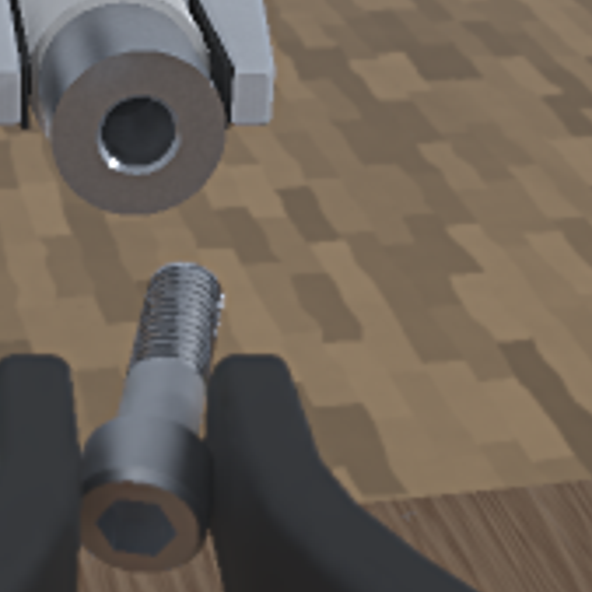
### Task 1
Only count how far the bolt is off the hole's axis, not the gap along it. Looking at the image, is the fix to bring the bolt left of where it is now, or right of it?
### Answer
The fix is to bring it right.
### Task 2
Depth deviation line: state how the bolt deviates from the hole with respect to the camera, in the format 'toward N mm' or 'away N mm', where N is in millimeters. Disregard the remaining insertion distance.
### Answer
away 1.5 mm
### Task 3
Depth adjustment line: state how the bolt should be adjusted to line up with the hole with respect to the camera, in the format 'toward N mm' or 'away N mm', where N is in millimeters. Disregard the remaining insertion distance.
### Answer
toward 1.5 mm
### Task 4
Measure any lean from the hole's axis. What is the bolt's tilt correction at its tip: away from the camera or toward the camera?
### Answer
The tip needs 5° away from the camera.
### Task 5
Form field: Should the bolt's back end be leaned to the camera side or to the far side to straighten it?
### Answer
The back end should be leaned 5° to the camera side.
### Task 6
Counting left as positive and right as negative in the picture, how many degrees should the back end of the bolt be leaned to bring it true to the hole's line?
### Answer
-18°
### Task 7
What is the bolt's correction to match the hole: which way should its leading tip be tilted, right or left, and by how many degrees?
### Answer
Left, 18 degrees
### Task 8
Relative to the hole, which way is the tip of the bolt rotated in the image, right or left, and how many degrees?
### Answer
Right, 18 degrees
